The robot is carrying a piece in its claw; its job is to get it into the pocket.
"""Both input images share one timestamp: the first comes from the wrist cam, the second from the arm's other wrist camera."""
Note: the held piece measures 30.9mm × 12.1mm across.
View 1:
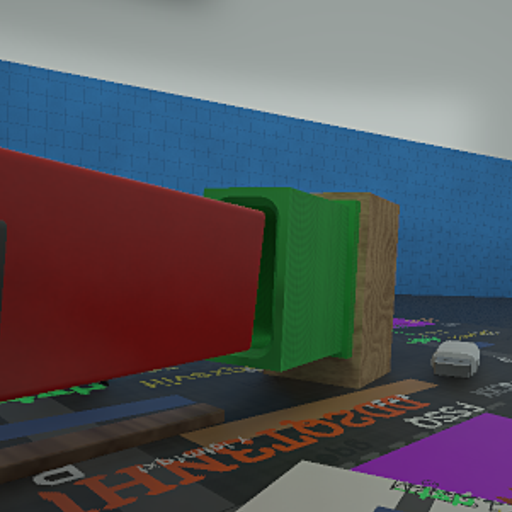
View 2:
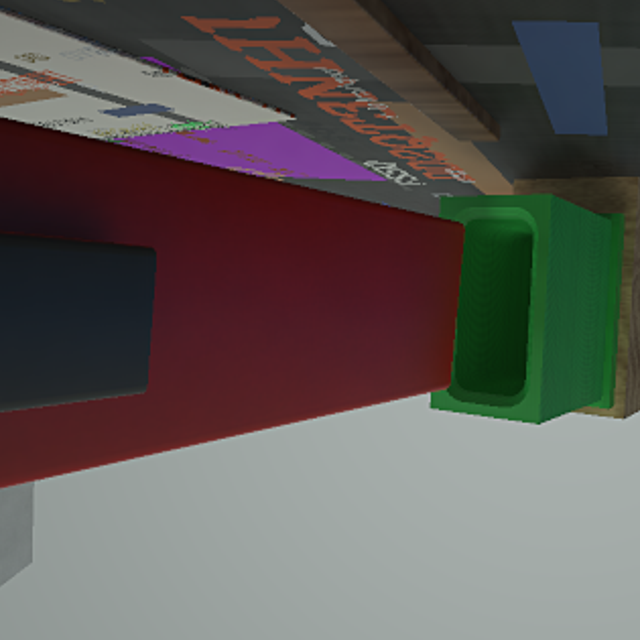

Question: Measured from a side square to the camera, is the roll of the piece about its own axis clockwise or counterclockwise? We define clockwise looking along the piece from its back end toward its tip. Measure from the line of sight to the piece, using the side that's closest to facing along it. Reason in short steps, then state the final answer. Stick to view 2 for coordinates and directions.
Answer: Across its tip, its midline runs from (426, 380) to (440, 225)
Square to the camera, that would run from (433, 381) to (432, 225)
So it's rolled about 6° clockwise
Final answer: clockwise

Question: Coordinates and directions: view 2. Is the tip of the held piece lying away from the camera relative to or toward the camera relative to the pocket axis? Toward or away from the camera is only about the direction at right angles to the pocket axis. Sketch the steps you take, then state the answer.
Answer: View 2: tip at (433, 303), pocket at (487, 306)
View 1: tip at (237, 278), pocket at (240, 276)
Let g be the gap along the axis, d the offset away from view 2's camera, and s the offset downward in view 2
s ≈ -0.3 mm
In view 2 it looks 10.2 mm out along the axis: 0.51 g + 0.86 d = 10.2
In view 1 it looks 0.8 mm out along the axis: 0.58 g - 0.82 d - 0.02 s = 0.8
Solving: g = 9.9 mm, d = 6.0 mm
Final answer: away

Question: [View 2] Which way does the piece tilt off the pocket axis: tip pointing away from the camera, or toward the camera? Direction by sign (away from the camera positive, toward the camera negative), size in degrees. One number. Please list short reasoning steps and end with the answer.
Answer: If it were straight, the piece would be seen about 36° from end-on
It's seen about 36° from end-on
Its back end leans 36 - 36 = 0°
Final answer: 0

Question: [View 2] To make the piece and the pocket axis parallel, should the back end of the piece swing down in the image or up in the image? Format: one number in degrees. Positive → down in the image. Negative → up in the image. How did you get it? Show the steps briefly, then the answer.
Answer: Tip at (433, 303)
30 mm back along its center line: (306, 303)
If it were straight, that would be at (306, 300)
The difference has a component of 3.1 px down in the image
At about 7.09 px/mm, that's 3.1 / 7.09 = 0.4 mm
Its back end leans asin(0.4 / 30) = 1° that way, so its tip points up in the image
Final answer: -1

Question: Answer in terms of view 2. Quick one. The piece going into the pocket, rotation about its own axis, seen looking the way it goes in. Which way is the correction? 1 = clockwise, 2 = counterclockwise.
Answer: 2
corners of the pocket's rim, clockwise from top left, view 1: (216, 204), (273, 205), (265, 351), (210, 344)
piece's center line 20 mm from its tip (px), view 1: (173, 277)
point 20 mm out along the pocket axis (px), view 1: (184, 276)
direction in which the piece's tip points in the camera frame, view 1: [0.39, 0.00, 0.92]
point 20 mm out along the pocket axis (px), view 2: (426, 304)
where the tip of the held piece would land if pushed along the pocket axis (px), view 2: (461, 304)
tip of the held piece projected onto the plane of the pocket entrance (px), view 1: (261, 278)
